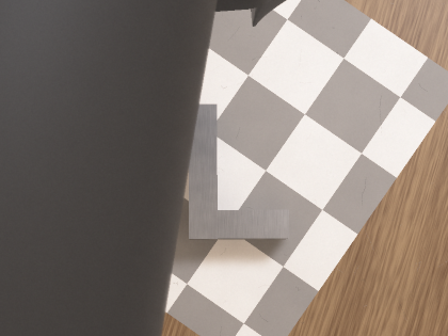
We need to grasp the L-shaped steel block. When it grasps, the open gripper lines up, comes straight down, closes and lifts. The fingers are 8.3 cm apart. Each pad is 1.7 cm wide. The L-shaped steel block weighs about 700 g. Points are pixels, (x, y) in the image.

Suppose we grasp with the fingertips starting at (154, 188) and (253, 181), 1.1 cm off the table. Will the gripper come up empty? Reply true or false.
false
